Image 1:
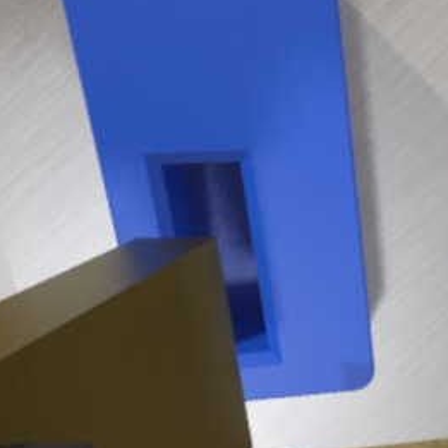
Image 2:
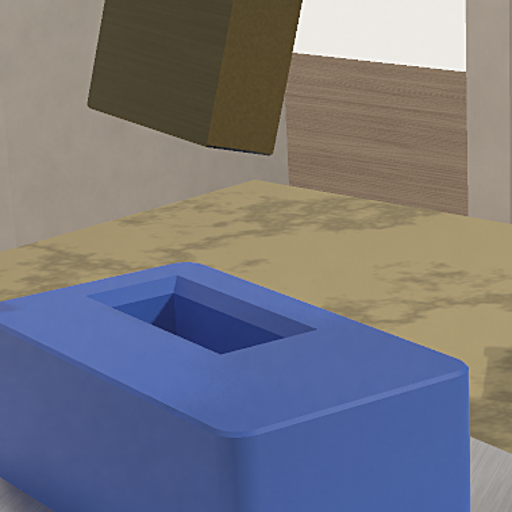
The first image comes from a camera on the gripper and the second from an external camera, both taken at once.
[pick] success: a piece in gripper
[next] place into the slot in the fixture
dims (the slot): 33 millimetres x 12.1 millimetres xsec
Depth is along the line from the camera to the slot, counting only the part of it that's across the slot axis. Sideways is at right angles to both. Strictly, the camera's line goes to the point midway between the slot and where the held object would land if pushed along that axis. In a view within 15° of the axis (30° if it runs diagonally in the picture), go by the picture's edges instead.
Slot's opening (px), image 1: [217, 266]
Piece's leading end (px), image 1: [198, 347]
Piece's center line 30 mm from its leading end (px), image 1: [100, 430]
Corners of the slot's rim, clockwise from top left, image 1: [159, 166], [239, 163], [269, 355], [197, 361]
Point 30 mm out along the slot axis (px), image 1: [201, 321]
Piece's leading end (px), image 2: [176, 131]
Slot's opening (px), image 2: [197, 312]
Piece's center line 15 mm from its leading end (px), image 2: [195, 25]
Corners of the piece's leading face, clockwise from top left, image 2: [86, 107], [150, 117], [272, 156], [206, 147]
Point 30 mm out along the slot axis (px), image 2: [183, 104]
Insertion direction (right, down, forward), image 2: [0.03, 0.94, 0.34]
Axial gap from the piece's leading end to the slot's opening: 25.2 mm
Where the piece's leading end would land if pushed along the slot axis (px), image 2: [187, 301]
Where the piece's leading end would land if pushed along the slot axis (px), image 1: [212, 298]

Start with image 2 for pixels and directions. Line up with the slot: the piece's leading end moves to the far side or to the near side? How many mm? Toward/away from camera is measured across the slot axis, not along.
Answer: Near side, 5.5 mm

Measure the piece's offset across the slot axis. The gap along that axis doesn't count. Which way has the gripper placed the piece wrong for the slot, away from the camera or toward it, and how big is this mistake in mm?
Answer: Away from the camera, 5.5 mm.

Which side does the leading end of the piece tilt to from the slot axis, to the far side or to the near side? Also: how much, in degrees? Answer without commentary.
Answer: Near side, 7°

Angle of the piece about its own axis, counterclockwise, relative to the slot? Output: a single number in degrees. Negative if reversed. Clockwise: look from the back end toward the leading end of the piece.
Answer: 1

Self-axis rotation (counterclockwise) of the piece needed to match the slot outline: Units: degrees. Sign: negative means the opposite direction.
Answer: -1

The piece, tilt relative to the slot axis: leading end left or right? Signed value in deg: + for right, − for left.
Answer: -14

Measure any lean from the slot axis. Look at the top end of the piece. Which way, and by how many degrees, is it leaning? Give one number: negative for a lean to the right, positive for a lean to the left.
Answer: -14°
